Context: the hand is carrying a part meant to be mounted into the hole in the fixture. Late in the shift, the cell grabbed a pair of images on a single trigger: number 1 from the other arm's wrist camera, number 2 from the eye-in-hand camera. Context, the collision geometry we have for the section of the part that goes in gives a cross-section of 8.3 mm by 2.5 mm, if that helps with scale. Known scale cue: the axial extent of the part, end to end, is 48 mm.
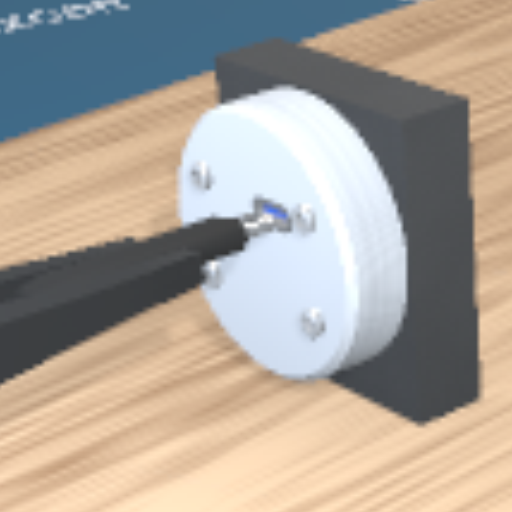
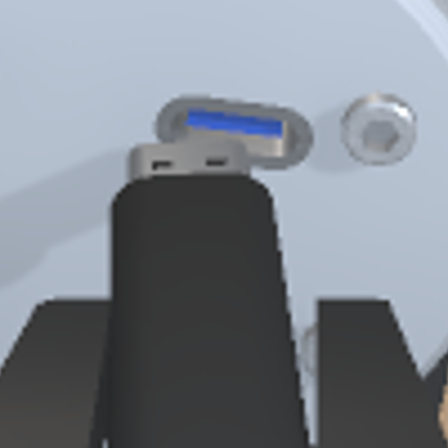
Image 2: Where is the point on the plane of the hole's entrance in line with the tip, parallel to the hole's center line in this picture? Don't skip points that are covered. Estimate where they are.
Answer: [188, 152]

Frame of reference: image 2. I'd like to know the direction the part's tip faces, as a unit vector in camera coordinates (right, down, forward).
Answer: [-0.10, -0.43, 0.90]

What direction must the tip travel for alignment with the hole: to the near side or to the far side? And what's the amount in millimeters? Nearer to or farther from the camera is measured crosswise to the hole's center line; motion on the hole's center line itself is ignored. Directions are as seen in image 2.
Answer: 1.8 mm to the near side

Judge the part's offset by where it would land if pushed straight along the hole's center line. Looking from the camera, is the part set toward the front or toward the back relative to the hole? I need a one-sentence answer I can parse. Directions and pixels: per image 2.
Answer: It is set toward the back.

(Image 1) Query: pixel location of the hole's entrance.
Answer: [272, 214]

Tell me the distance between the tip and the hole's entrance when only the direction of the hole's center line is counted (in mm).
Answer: 0.5

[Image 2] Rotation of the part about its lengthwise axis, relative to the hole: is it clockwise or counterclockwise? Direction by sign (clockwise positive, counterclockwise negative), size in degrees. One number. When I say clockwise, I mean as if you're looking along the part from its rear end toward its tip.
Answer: -8.6

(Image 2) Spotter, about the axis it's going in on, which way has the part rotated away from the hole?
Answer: Counterclockwise

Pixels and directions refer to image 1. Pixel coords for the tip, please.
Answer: [260, 221]

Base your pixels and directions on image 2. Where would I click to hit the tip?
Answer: [187, 155]

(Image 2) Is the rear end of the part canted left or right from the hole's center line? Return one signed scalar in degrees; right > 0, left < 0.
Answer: 4.9

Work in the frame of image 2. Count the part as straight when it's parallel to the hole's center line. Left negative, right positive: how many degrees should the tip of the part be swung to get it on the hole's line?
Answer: 4.9°

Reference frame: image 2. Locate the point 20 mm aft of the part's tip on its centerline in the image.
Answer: [200, 319]

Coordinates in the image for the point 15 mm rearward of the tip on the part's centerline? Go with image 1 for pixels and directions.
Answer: [190, 245]

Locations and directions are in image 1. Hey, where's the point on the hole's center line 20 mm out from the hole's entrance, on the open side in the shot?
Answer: [172, 249]

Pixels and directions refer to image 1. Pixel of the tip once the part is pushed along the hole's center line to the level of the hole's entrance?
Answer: [262, 221]

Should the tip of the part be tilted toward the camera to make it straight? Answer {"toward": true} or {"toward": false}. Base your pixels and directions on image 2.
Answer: {"toward": true}

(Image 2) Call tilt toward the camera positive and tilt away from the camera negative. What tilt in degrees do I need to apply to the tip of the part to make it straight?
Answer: +2.5°

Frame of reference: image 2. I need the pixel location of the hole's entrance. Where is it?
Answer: [234, 133]

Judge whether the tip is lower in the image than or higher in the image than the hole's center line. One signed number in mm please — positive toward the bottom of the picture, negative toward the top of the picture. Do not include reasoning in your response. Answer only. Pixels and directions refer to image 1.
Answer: 0.5
